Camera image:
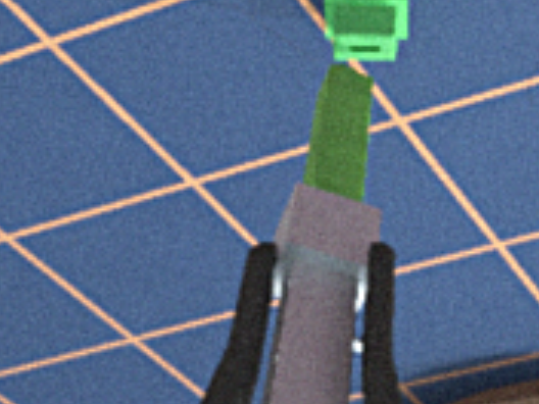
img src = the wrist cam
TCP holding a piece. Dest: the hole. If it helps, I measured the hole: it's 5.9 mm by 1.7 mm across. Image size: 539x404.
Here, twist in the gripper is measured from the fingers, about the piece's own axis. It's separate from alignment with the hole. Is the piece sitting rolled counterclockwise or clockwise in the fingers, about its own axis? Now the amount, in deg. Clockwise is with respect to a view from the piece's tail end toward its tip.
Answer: Unclear from this view: probably between 34.0° clockwise and 0.0°. A closer look or another angle would help.
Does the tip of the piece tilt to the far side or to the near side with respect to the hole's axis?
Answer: far side
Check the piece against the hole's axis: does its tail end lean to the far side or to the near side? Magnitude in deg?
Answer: near side, 18.6°
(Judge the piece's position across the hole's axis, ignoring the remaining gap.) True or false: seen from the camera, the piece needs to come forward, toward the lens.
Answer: True
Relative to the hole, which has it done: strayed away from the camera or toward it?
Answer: away
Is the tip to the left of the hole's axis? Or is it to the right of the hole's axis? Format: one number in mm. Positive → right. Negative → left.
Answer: -3
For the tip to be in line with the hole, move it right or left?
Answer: right
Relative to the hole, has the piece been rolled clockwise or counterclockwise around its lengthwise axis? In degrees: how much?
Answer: Can't tell exactly from this view: probably between 41.0° clockwise and 7.0° clockwise. A closer look or another angle would help.
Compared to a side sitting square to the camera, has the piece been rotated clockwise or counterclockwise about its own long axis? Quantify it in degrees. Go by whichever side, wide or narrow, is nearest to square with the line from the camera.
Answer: Hard to tell from this view: probably between 25.0° clockwise and 9.0° counterclockwise. A closer look or another angle would help.
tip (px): (347, 67)
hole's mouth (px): (363, 48)
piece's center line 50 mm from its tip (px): (321, 271)
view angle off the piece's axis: 32.3°
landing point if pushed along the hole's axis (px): (348, 54)
